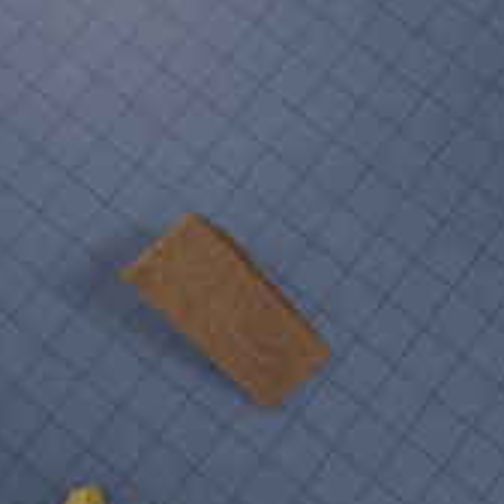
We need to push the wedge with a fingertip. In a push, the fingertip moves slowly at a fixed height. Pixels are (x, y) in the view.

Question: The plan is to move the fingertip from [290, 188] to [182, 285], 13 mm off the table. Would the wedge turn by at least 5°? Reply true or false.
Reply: true
